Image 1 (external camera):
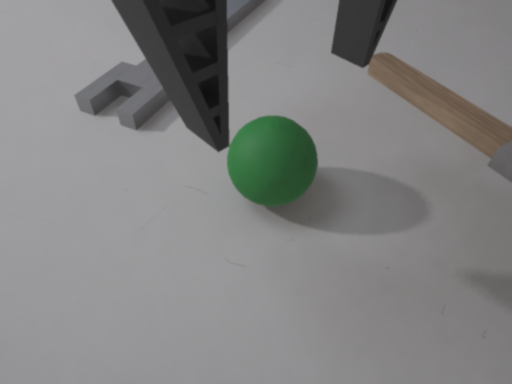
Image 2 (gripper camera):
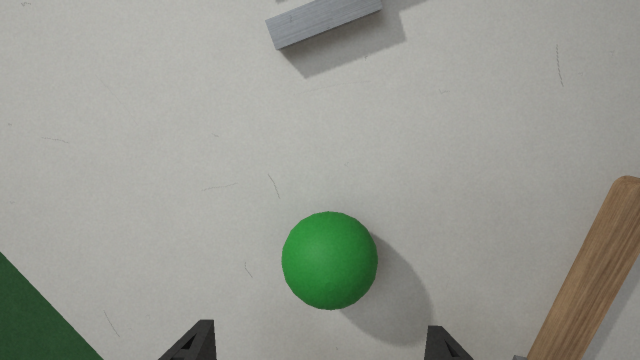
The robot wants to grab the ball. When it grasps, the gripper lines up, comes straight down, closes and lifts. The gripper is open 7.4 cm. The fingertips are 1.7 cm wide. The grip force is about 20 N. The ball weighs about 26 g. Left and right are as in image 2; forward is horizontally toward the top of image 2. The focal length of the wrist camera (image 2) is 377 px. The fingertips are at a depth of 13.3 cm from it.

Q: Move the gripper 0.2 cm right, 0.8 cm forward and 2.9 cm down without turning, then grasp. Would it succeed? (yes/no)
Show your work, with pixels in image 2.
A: Open fingertips: (238, 275) and (415, 279)
Their height above the table: 3.7 cm
Way in: clear.
The fingers overlap it by 0.7 cm from their tips.
They meet a corner or a slope.
That's too steep for friction to hold.
Answer: no

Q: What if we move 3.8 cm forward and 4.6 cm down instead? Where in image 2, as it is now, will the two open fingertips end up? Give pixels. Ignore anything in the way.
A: (237, 195) and (406, 199)

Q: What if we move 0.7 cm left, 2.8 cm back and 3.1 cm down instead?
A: (225, 343) and (388, 348)

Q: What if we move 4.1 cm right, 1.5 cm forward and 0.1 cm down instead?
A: (333, 302) and (550, 308)

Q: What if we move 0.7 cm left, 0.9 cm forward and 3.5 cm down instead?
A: (219, 266) and (389, 271)
